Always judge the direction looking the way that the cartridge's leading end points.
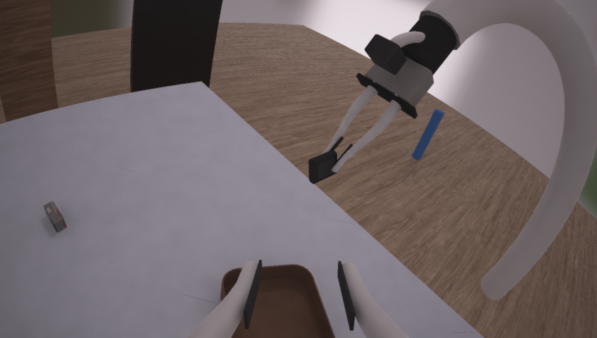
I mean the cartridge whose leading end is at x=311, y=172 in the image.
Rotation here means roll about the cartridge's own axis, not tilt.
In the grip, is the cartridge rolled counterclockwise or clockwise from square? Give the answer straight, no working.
clockwise
